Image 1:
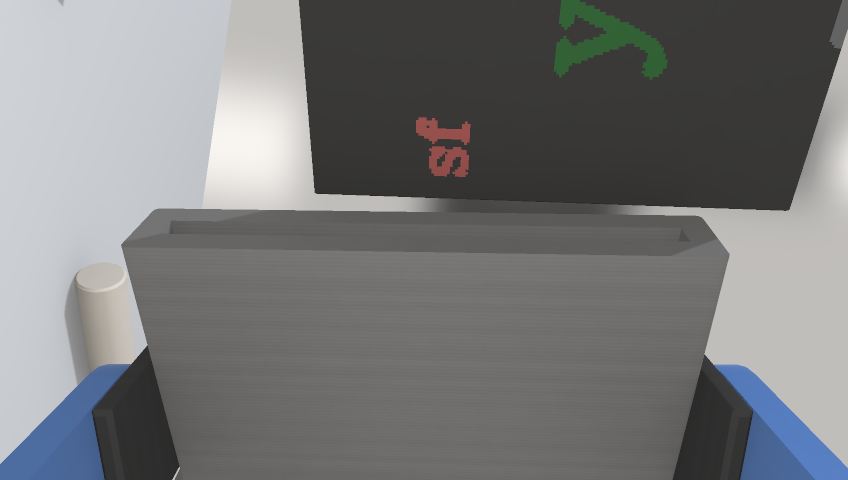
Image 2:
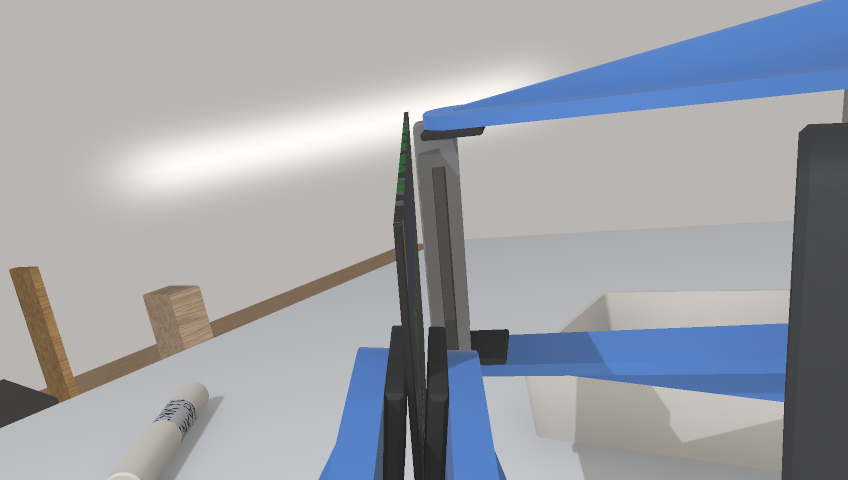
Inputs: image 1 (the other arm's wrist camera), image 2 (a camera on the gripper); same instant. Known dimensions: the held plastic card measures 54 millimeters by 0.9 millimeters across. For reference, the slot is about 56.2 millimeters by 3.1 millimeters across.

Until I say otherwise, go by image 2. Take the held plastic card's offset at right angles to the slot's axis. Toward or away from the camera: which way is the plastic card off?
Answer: Toward the camera

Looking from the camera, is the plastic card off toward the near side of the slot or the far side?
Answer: Near side

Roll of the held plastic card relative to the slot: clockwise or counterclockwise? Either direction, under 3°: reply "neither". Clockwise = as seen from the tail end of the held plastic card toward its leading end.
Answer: neither

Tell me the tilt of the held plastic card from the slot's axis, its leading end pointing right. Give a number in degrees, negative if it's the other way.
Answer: -1

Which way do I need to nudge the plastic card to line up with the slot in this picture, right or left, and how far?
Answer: Right, 7.4 mm

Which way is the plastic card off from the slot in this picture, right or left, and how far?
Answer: Left, 7.4 mm

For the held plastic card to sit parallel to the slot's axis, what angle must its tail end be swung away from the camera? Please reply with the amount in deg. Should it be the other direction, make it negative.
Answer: 1

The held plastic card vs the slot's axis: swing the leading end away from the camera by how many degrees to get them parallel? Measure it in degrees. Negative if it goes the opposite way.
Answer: -1

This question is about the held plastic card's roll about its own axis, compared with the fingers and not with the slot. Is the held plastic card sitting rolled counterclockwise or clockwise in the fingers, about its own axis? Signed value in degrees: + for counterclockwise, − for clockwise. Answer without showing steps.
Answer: 5

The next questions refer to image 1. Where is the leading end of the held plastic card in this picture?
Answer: x=546, y=201

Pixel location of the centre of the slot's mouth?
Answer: x=420, y=230

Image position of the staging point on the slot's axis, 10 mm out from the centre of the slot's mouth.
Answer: x=419, y=142

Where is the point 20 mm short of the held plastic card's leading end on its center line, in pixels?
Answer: x=566, y=21

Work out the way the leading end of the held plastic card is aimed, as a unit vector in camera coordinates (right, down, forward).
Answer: [-0.01, 0.87, 0.49]

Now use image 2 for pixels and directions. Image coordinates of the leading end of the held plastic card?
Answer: x=414, y=227

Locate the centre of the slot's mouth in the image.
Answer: x=447, y=279

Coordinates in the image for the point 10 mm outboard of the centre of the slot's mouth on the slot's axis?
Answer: x=448, y=296

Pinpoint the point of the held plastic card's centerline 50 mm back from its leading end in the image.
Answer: x=415, y=319

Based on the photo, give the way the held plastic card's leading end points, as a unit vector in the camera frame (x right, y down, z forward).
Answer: [-0.01, -0.32, 0.95]

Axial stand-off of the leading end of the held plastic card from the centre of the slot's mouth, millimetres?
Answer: 0.6 mm

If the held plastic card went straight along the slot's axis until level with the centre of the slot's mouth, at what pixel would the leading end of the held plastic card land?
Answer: x=414, y=226

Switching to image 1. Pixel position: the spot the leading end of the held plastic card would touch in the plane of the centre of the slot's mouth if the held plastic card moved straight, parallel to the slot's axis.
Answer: x=546, y=205

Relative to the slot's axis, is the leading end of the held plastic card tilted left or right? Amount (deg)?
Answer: Left, 1°
